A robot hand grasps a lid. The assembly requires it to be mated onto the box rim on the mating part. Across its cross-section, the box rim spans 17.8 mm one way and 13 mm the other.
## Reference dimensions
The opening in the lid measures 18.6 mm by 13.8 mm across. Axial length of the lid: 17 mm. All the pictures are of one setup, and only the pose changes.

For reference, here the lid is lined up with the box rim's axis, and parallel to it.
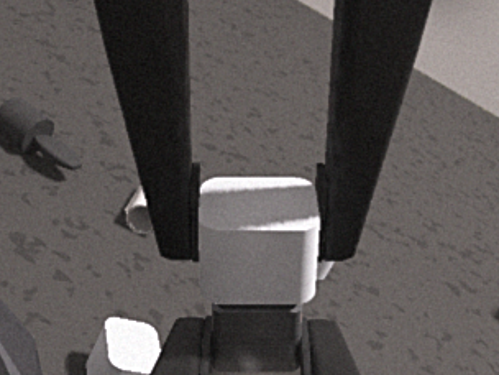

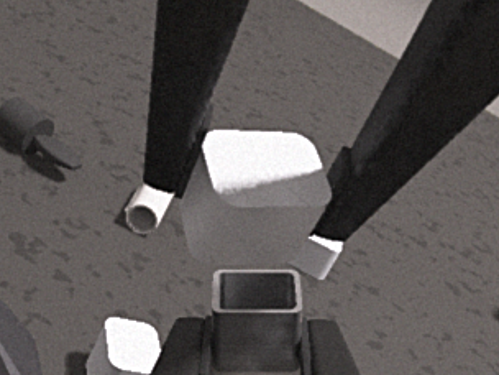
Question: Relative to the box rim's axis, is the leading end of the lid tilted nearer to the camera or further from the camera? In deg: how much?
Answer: Further, 15 degrees
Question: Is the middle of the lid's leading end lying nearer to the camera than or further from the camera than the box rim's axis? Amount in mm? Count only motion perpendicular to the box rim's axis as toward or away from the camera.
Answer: Further, 0.2 mm

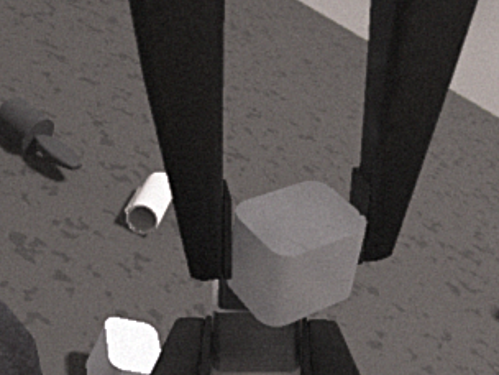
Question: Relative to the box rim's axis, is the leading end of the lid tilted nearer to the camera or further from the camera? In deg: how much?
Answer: Further, 2 degrees

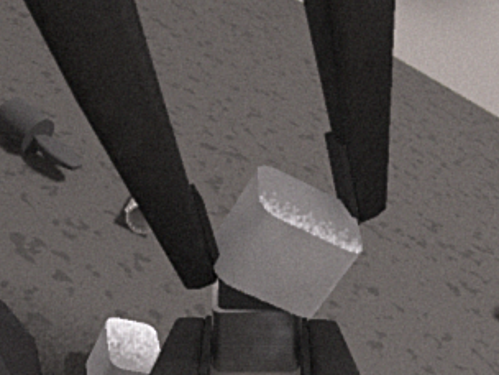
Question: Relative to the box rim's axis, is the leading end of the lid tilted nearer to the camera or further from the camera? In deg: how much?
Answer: Nearer, 3 degrees
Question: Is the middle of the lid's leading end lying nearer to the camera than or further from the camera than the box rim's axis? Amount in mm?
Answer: Nearer, 1.4 mm

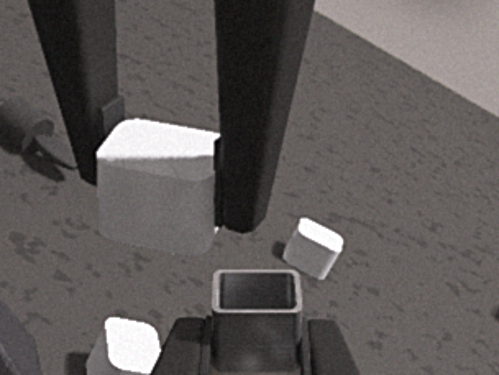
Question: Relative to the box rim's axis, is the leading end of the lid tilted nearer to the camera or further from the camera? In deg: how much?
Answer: Further, 2 degrees
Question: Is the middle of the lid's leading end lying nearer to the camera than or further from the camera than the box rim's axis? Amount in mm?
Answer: Further, 5.9 mm

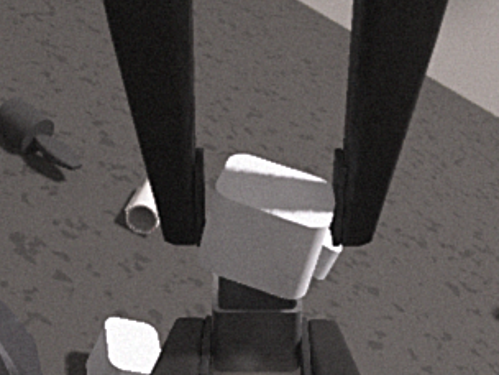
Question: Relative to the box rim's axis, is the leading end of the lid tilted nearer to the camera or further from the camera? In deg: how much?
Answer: 0 degrees
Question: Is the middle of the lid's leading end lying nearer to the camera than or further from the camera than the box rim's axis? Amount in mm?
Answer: Further, 2.0 mm

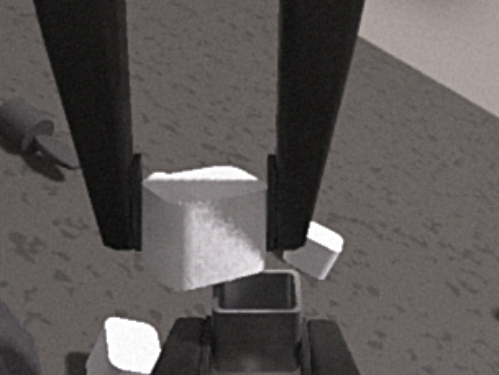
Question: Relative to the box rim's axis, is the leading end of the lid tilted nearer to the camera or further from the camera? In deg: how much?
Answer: Nearer, 14 degrees
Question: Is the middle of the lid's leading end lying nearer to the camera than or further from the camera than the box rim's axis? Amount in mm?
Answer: Further, 4.2 mm

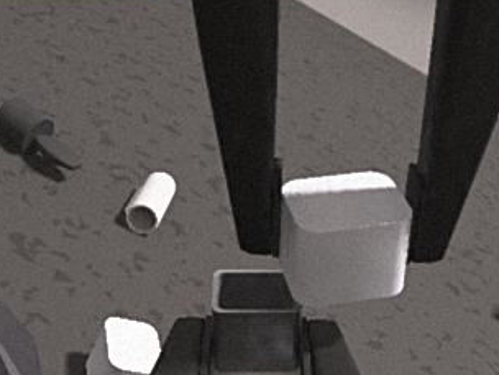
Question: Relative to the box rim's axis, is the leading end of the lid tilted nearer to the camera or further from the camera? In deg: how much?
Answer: 0 degrees
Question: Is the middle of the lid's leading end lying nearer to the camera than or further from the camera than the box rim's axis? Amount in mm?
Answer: Further, 1.4 mm
